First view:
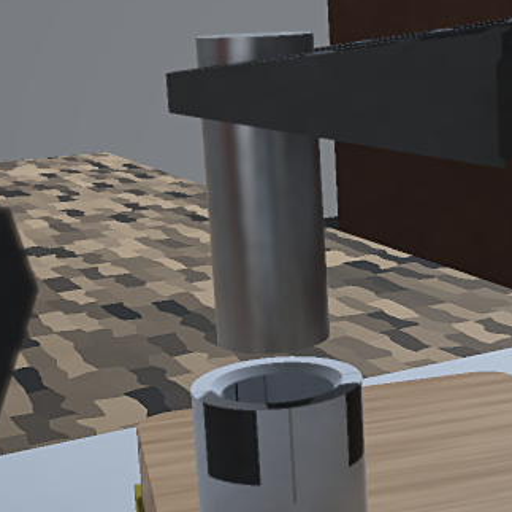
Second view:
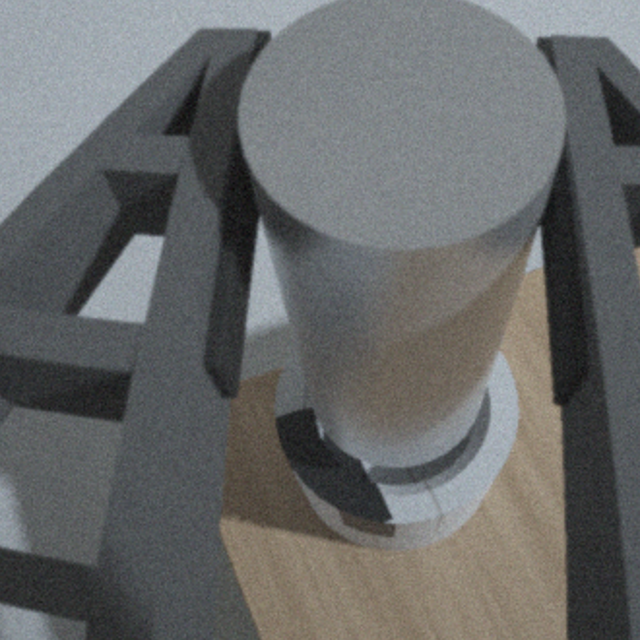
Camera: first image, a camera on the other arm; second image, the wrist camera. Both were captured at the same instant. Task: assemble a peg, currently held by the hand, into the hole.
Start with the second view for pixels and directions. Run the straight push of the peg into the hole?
Yes. It's lined up and straight, so slide it straight in.
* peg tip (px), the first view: (274, 337)
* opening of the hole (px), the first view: (277, 381)
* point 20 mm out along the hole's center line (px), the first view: (269, 253)
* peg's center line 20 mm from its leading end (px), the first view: (265, 207)
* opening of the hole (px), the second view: (396, 405)
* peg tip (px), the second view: (396, 385)
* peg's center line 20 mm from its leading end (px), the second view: (398, 305)
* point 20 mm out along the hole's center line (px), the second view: (398, 339)
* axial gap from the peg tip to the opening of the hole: 7 mm
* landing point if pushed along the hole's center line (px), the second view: (395, 405)
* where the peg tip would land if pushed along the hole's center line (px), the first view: (276, 381)
